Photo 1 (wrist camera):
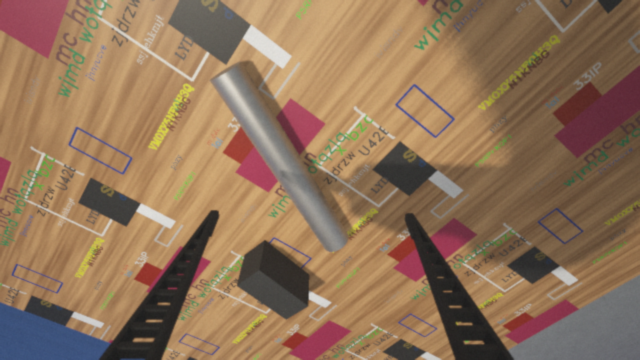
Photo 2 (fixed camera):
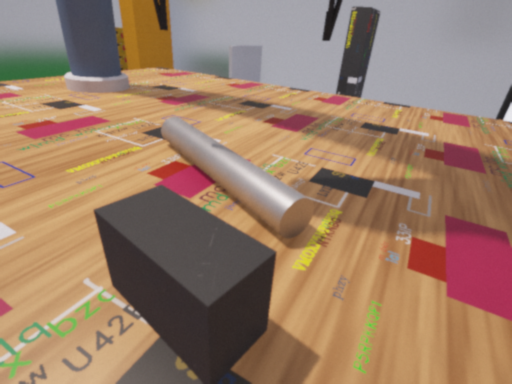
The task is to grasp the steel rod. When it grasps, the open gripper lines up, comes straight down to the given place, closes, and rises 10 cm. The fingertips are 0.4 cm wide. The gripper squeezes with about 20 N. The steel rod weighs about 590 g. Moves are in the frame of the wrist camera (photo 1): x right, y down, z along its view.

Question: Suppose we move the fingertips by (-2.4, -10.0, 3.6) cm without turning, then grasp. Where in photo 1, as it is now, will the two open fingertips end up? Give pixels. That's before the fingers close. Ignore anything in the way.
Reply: (197, 52) and (353, 56)

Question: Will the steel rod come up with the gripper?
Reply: No.

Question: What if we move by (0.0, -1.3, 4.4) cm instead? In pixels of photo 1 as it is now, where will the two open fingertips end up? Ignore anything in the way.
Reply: (238, 188) and (388, 190)

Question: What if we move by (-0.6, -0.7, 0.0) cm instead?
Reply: (208, 199) and (393, 202)

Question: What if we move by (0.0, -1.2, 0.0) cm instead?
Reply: (219, 191) and (404, 194)

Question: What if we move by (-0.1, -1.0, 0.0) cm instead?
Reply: (216, 194) and (402, 197)

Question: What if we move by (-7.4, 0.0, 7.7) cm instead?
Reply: (152, 203) and (283, 205)

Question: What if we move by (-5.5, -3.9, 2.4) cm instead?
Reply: (139, 145) and (304, 148)

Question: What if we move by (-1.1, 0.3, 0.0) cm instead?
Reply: (198, 219) and (384, 222)
